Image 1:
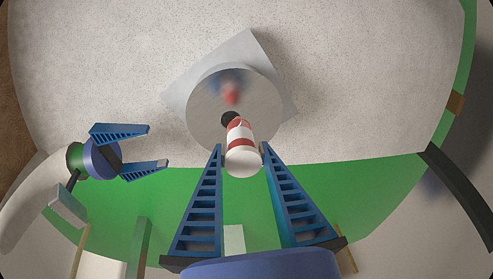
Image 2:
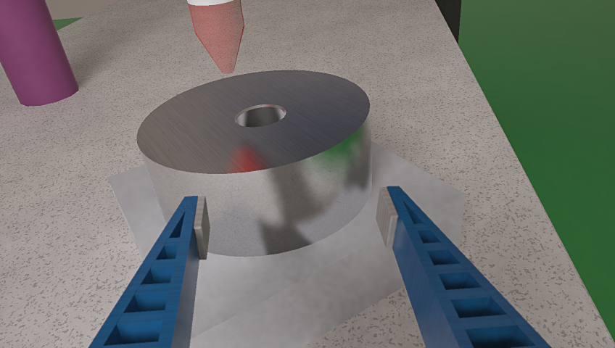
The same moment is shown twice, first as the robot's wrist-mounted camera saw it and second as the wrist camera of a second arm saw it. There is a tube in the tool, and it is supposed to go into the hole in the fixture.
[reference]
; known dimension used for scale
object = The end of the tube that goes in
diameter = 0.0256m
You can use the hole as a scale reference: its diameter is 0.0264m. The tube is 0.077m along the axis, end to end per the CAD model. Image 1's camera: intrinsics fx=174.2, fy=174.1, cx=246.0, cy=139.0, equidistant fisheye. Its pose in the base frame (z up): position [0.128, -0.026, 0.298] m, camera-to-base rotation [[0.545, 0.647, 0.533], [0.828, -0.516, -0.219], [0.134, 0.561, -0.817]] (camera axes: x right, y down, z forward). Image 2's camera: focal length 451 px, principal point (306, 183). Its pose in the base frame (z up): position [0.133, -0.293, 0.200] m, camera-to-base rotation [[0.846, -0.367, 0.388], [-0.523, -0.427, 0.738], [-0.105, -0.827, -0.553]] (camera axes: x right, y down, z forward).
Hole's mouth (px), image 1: (230, 120)
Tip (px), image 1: (237, 118)
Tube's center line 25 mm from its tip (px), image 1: (239, 130)
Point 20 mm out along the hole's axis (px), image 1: (231, 128)
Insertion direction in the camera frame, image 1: [-0.13, -0.56, 0.82]
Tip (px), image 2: (227, 71)
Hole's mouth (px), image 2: (260, 115)
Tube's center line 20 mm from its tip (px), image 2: (220, 34)
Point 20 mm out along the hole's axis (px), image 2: (254, 80)
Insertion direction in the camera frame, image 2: [0.10, 0.83, 0.55]
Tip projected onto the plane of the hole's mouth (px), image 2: (236, 111)
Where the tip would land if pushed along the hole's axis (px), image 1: (236, 110)

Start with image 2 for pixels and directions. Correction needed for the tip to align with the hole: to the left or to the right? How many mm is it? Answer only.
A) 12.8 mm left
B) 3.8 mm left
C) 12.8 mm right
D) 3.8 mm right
C

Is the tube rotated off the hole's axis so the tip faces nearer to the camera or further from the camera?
Further

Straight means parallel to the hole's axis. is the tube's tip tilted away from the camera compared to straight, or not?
yes

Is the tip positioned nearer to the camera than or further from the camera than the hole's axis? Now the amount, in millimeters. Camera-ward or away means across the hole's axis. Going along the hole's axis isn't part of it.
10.4 mm further

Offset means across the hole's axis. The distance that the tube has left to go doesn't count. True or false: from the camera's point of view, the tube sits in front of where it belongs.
False

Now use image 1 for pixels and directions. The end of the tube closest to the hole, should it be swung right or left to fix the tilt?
It should be swung left.

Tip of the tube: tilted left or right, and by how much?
Right by 2.1°
